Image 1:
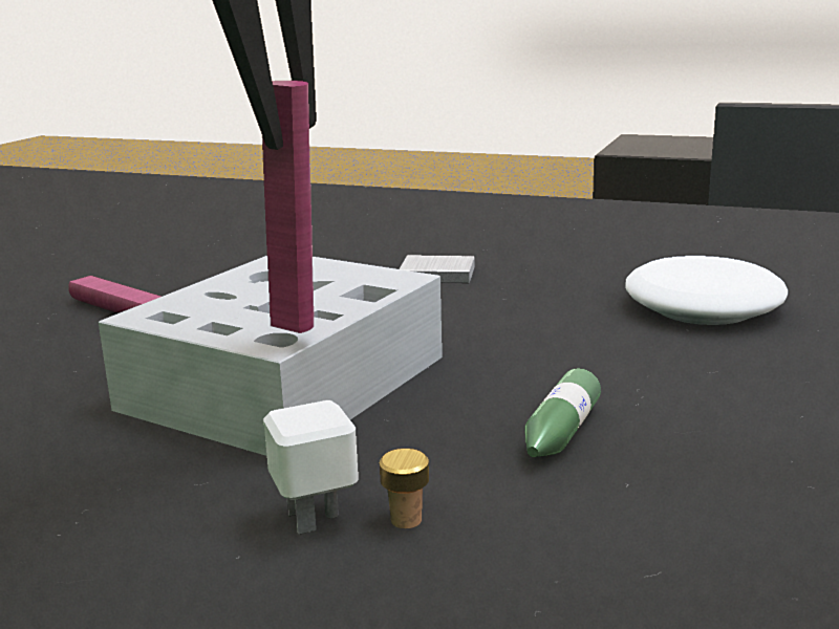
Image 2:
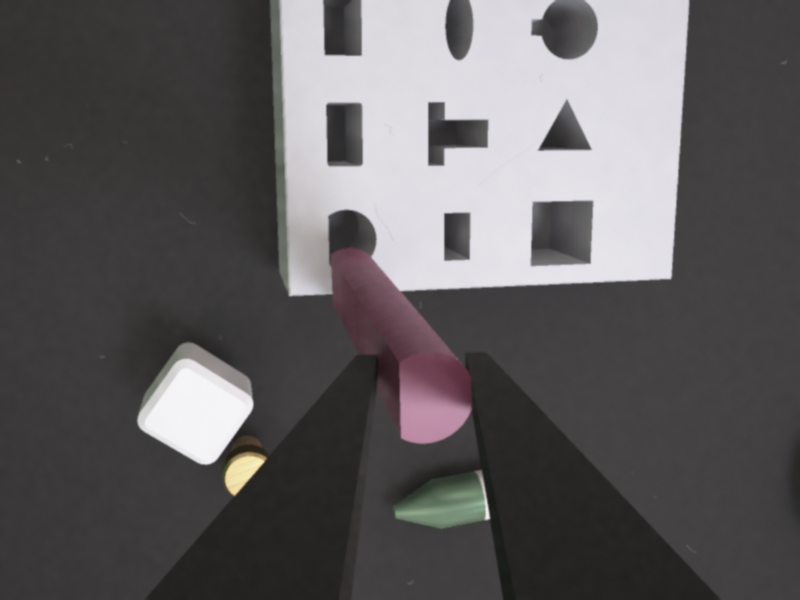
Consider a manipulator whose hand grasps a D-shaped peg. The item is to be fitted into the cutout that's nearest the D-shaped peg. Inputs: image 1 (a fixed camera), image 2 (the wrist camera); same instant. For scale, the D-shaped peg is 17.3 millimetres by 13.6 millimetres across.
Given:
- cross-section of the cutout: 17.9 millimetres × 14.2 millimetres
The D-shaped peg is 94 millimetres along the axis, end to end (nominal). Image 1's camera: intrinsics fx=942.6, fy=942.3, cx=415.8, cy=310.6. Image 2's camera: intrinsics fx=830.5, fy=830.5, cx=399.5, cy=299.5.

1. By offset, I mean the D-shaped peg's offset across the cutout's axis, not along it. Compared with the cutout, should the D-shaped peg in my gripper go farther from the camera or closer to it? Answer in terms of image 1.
It should go farther from the camera.
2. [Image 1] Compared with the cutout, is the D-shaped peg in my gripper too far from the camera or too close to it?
It's too close to the camera.
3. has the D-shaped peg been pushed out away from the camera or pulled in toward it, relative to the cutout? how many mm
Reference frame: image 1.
pulled in toward the camera, 7 mm
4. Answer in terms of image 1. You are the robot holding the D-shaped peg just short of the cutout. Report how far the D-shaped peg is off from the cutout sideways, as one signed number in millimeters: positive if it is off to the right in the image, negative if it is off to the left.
+7 mm
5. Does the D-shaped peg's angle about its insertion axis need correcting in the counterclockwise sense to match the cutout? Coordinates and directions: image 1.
No.
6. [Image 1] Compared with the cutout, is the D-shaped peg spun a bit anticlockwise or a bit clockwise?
anticlockwise
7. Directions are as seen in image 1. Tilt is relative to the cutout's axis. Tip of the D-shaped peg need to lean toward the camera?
Yes
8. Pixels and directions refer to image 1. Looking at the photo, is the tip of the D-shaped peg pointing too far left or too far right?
It's pointing too far left.
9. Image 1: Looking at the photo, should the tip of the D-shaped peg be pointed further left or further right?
It should be pointed further right.
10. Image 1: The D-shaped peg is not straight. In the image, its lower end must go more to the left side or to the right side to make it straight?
right
